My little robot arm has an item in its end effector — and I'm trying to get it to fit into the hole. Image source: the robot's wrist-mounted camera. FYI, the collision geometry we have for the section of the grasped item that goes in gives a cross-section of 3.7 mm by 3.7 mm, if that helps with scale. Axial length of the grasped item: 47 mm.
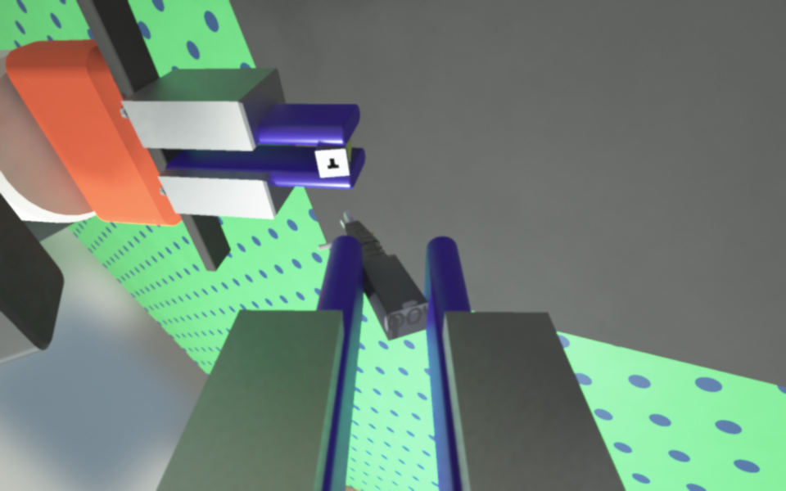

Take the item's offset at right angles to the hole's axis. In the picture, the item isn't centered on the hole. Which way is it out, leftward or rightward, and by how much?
Rightward, 6.3 mm

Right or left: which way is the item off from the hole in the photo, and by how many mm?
Right, 6.3 mm

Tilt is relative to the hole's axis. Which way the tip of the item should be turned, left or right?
It should be turned to the right.

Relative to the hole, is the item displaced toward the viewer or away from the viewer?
Away from the viewer

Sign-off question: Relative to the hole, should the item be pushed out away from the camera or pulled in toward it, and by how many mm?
In toward the camera, 1.8 mm

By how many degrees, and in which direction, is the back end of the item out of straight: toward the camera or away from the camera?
6°, toward the camera

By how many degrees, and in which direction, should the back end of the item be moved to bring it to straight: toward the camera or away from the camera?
6°, away from the camera
